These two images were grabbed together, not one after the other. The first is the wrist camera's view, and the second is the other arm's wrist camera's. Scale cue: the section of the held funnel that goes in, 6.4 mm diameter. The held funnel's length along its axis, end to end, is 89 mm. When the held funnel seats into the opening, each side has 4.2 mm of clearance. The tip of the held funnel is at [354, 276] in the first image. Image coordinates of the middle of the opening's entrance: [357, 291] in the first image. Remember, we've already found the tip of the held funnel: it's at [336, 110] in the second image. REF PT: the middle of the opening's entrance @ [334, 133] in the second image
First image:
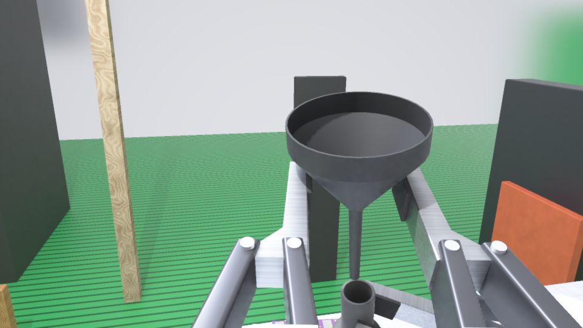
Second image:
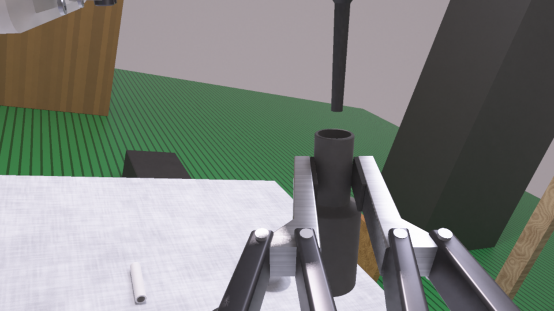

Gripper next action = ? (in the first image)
It's lined up and straight, so push it straight in.
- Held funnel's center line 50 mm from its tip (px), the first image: [355, 198]
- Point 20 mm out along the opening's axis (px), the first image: [358, 264]
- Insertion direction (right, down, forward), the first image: [0.07, 0.84, 0.54]
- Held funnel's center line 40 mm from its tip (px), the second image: [341, 14]
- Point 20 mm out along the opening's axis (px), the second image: [336, 89]
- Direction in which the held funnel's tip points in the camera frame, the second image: [0.00, 0.94, 0.34]
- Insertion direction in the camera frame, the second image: [0.00, 0.94, 0.34]
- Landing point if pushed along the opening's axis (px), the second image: [335, 132]
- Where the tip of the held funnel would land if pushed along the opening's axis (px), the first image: [354, 289]
